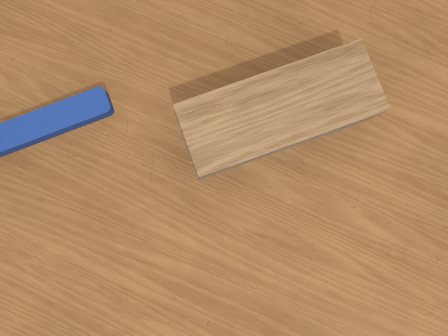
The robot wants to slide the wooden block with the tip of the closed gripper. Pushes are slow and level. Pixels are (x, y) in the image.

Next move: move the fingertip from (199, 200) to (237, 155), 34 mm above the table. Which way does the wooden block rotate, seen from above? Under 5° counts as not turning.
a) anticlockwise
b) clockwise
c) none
b
